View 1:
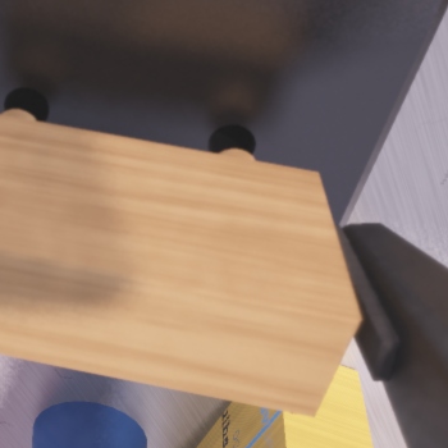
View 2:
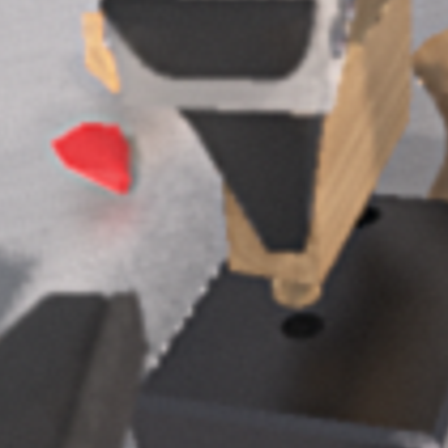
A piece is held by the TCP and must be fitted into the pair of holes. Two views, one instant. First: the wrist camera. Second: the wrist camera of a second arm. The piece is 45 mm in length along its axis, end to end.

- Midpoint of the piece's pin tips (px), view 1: [124, 149]
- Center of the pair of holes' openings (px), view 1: [128, 126]
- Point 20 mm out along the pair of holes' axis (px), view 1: [116, 193]
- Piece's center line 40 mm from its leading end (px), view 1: [97, 300]
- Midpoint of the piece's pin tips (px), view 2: [329, 237]
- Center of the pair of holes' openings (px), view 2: [333, 267]
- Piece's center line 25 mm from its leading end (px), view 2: [325, 127]
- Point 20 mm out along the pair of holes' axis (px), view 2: [321, 182]
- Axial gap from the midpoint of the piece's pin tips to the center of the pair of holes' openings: 7.3 mm
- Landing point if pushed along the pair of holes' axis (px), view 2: [333, 268]
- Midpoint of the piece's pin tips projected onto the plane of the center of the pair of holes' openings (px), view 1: [128, 126]

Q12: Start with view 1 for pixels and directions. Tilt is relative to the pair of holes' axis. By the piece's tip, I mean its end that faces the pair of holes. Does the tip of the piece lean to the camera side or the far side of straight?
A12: It leans to the far side, by 5°.

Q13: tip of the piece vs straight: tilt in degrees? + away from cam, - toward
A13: +5°

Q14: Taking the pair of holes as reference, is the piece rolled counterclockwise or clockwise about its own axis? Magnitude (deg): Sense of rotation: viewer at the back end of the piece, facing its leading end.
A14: 0 degrees

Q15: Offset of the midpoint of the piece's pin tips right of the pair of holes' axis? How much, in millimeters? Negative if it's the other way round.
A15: 0.1

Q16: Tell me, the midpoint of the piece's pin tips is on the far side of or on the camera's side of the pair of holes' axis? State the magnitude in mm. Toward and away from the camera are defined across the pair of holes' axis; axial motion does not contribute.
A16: 0.0 mm

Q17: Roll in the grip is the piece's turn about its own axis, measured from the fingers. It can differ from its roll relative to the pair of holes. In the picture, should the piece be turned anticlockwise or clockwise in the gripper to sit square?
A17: anticlockwise
